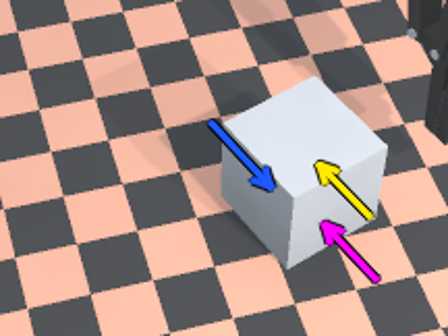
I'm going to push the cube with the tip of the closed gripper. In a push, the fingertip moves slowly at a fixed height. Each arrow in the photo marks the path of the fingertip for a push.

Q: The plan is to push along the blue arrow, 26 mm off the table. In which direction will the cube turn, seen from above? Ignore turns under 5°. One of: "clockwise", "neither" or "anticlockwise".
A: anticlockwise
